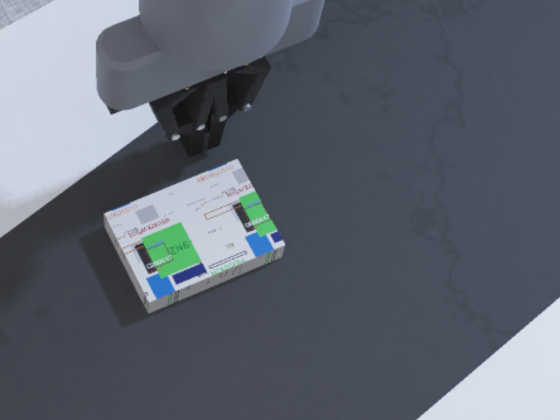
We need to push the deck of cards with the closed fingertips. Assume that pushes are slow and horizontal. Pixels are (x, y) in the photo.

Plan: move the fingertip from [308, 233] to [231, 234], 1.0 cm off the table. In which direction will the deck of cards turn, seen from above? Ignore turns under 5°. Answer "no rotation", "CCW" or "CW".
no rotation
